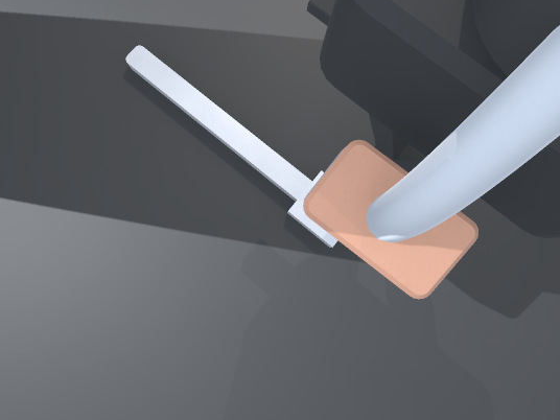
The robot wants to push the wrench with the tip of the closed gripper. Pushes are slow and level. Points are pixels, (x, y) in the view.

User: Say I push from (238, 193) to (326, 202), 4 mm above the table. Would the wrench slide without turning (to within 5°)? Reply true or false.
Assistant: false
